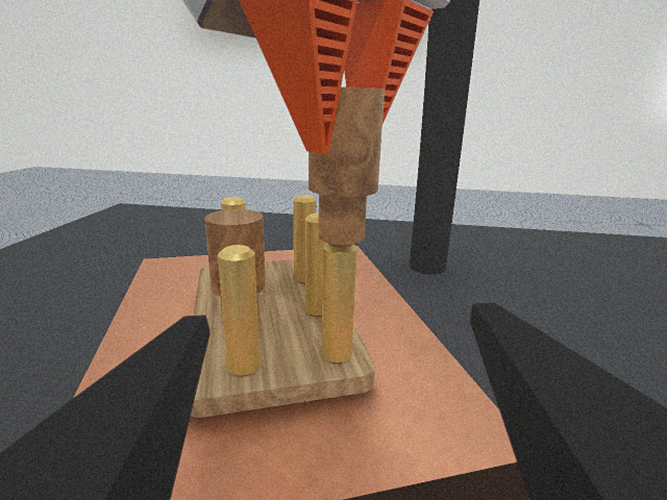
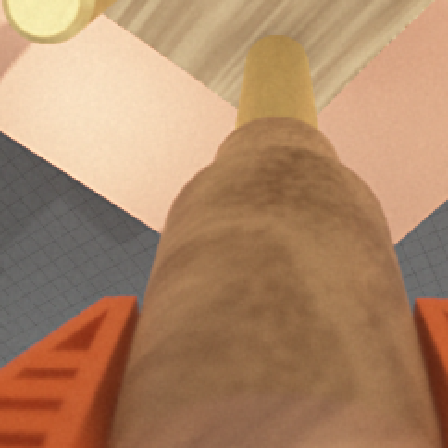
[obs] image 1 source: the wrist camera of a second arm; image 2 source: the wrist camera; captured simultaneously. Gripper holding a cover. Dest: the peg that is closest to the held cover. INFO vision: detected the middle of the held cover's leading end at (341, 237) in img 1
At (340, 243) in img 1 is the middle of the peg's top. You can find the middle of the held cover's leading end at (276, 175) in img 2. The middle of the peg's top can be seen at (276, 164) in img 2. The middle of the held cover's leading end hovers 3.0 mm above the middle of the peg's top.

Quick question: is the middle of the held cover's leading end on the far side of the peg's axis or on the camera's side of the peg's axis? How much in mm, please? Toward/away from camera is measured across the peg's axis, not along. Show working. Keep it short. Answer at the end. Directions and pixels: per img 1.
Img 1: leading end at (341, 237), peg at (340, 243)
Img 2: leading end at (276, 175), peg at (276, 164)
Let g be the gap along the axis, d the offset away from img 1's camera, and s the offset to the right in img 1
s ≈ 0.4 mm
In img 1 it looks 2.7 mm out along the axis: 0.94 g + 0.34 d = 2.7
In img 2 it looks 0.0 mm across the axis (right is positive): 0.83 d + 0.56 s = 0.0
Solving: g = 3.0 mm, d = -0.3 mm
Answer: 0.3 mm to the camera's side
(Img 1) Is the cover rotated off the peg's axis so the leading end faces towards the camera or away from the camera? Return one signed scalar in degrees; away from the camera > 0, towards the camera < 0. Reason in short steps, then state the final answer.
If it were straight, the cover would be seen about 71° from end-on
It's seen about 71° from end-on
Its tail end leans 71 - 71 = 0°
Answer: 0
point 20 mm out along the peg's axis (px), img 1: (341, 200)
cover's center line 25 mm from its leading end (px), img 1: (343, 182)
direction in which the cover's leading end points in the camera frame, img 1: [-0.03, 0.94, 0.35]
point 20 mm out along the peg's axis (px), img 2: (276, 226)
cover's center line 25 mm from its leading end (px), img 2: (276, 262)
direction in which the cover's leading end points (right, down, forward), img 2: [0.01, -0.69, 0.73]
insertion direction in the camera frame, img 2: [0.01, -0.69, 0.73]
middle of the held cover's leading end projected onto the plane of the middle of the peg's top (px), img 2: (276, 167)
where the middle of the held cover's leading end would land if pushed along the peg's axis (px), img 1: (341, 243)
